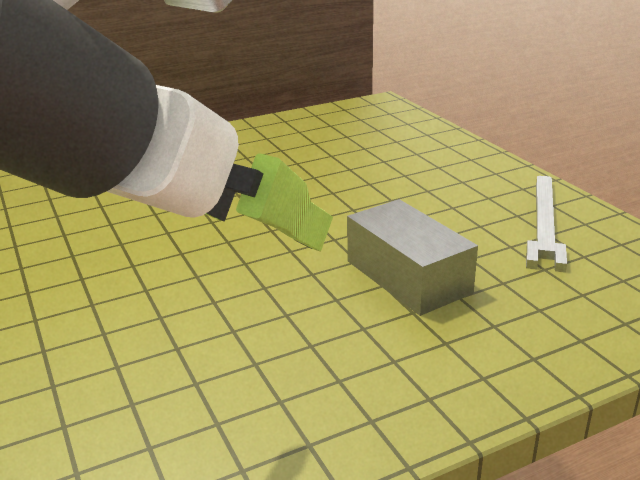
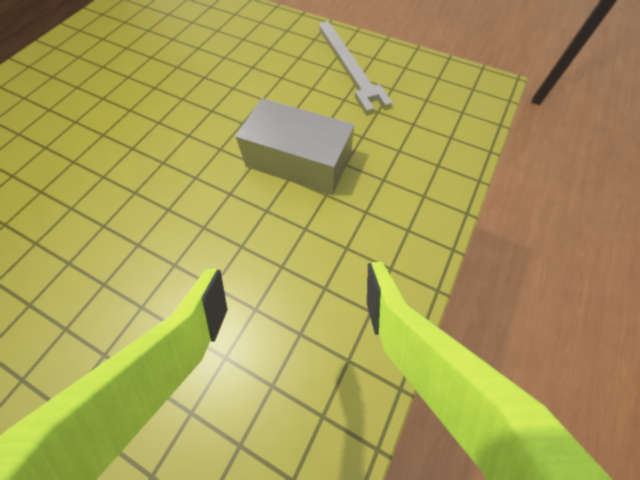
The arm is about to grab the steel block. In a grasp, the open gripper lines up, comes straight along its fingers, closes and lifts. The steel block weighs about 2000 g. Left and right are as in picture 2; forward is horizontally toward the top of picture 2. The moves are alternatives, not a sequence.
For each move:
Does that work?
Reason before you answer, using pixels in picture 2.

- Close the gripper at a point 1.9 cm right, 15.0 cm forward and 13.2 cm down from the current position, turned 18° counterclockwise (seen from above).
Open fingertips: (302, 192) and (358, 174)
Their height above the table: 1.3 cm
Way in: clear.
The fingers overlap it by 1.6 cm from their tips.
They meet a corner or a slope.
That's too steep for friction to hold.
Answer: No

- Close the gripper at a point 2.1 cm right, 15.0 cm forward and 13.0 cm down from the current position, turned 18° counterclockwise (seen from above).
Open fingertips: (303, 191) and (360, 174)
Their height above the table: 1.4 cm
Way in: clear.
The fingers overlap it by 1.5 cm from their tips.
They meet a corner or a slope.
That's too steep for friction to hold.
Answer: No
